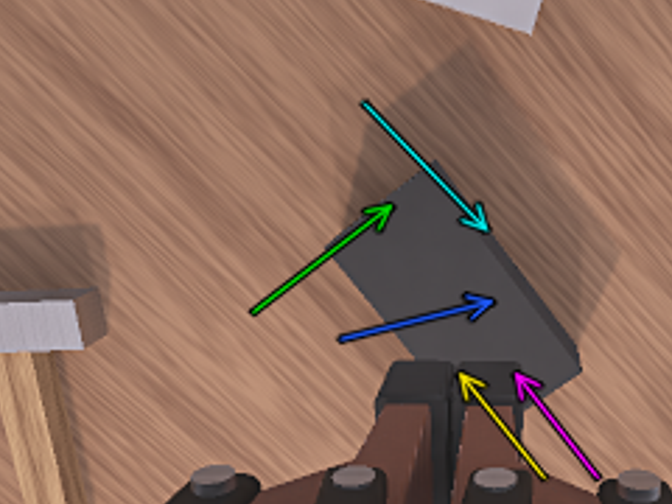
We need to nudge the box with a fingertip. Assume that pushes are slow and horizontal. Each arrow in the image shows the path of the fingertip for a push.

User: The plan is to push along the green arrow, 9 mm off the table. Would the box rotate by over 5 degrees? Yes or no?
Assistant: Yes
